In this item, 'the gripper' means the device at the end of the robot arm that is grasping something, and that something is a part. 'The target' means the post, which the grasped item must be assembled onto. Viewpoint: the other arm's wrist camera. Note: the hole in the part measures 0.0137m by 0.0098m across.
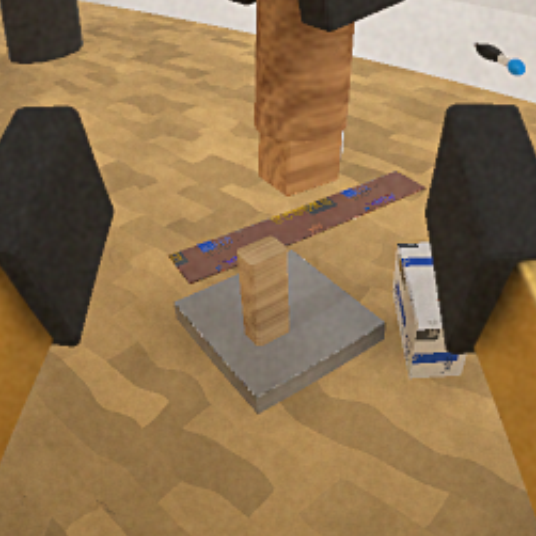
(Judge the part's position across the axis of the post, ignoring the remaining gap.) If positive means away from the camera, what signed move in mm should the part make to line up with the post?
-7.5 mm
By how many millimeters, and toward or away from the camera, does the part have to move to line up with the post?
7.5 mm toward the camera.
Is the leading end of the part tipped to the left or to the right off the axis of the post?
left
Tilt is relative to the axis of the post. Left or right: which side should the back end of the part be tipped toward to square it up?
Left
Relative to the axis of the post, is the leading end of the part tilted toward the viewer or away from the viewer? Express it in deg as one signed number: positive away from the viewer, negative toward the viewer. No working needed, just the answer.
-2
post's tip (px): (261, 250)
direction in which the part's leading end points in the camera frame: [-0.05, 0.90, 0.44]
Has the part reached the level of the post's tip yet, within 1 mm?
no
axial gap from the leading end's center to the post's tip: 18.4 mm
